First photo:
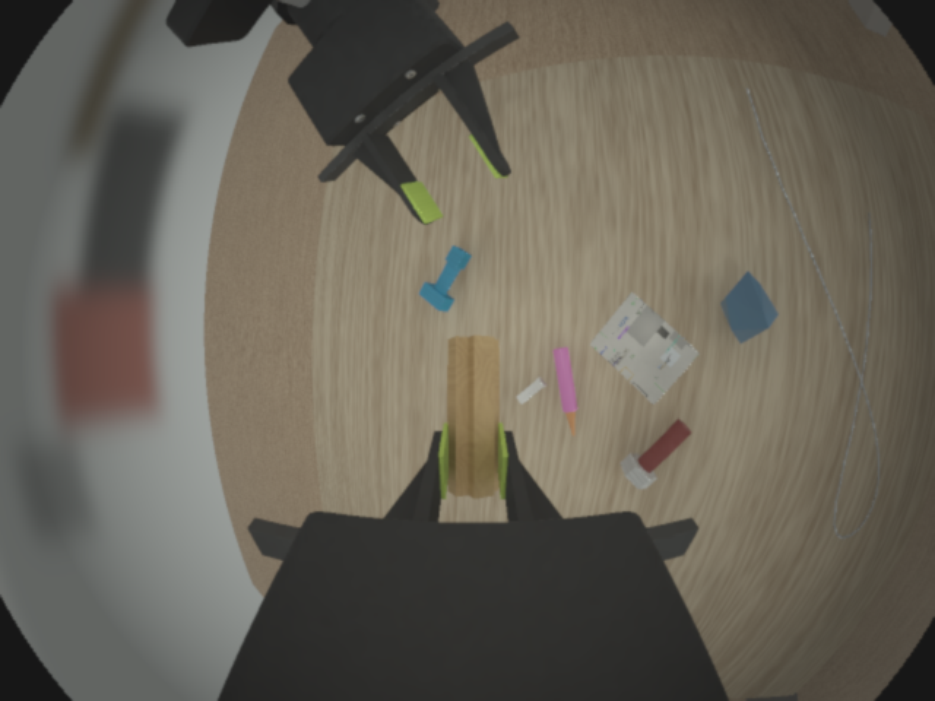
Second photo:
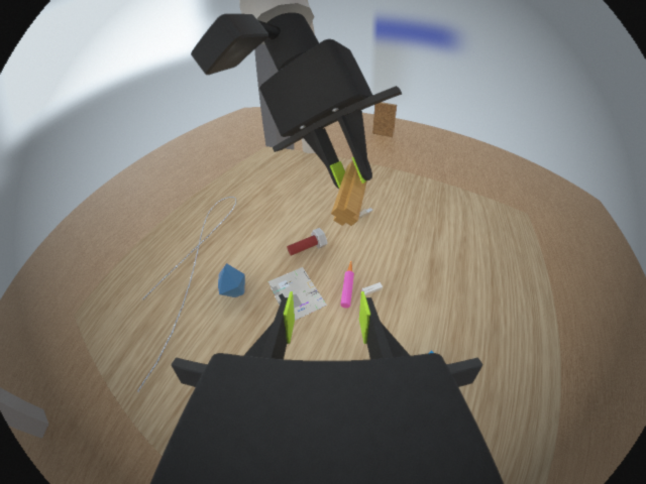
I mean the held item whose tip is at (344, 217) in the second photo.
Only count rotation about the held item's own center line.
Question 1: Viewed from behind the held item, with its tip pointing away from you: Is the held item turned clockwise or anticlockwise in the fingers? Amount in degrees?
26 deg clockwise
